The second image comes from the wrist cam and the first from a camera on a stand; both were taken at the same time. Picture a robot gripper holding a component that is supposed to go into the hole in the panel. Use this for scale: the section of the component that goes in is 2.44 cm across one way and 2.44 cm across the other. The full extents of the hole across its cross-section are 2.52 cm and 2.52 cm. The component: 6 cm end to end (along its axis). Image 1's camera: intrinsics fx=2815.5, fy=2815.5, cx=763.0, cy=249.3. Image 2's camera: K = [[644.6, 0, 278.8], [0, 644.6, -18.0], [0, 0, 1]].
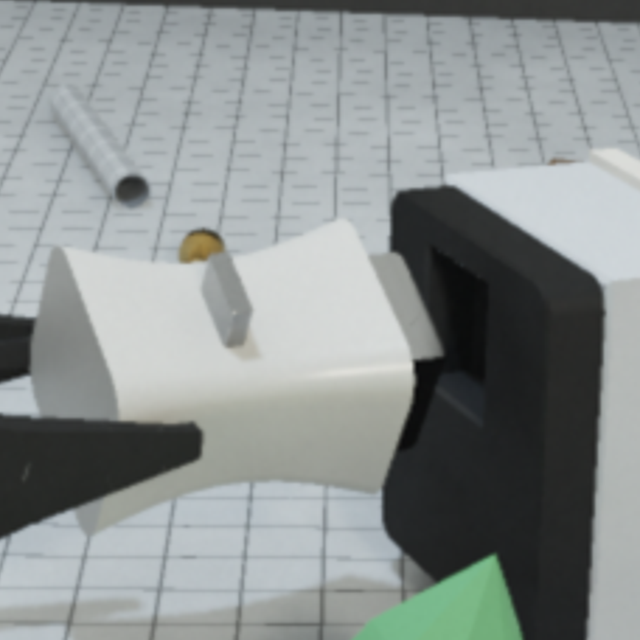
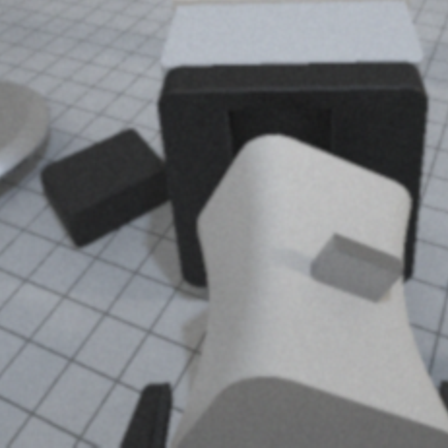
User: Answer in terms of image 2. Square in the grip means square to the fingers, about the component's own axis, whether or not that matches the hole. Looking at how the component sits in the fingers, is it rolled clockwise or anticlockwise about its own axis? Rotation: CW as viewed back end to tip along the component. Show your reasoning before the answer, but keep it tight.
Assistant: Across its tip, its midline runs from (257, 166) to (344, 201)
Square in the fingers, that would run from (252, 185) to (351, 183)
So it's rolled about 29° clockwise
Final answer: Clockwise

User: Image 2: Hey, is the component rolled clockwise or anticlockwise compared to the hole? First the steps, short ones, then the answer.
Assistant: Across its tip, its midline runs from (257, 166) to (344, 201)
Matched to the hole, that would run from (252, 185) to (351, 183)
So it's rolled about 29° clockwise
Final answer: Clockwise
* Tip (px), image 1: (408, 350)
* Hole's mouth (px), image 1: (453, 332)
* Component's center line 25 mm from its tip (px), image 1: (273, 366)
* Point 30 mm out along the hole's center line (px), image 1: (294, 351)
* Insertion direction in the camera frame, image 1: [0.86, -0.09, 0.50]
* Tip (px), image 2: (301, 184)
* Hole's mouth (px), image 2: (281, 152)
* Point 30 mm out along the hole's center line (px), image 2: (279, 250)
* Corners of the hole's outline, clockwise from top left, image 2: (227, 113), (331, 111), (331, 189), (234, 190)
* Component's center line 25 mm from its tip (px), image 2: (304, 274)
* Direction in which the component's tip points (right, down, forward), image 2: [0.01, -0.45, 0.89]
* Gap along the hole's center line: 10.8 mm
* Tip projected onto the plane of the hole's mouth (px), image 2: (300, 153)
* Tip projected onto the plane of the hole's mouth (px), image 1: (465, 343)

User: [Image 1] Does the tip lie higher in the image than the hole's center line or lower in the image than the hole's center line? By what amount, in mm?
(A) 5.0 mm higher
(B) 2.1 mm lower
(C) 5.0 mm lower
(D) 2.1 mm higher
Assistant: B

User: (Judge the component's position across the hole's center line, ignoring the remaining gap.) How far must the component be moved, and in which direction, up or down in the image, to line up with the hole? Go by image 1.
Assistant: 2.1 mm up
